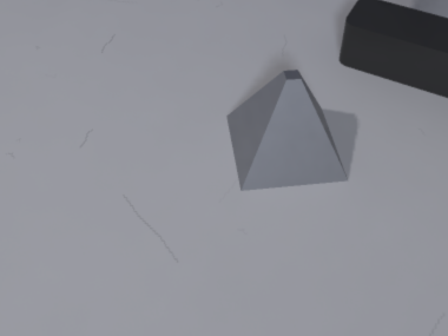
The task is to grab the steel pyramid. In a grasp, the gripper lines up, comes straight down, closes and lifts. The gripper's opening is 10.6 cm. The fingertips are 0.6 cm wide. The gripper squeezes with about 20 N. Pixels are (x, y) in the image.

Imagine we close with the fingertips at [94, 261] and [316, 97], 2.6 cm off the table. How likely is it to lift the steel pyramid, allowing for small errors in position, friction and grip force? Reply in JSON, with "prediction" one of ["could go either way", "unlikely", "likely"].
{"prediction": "unlikely"}
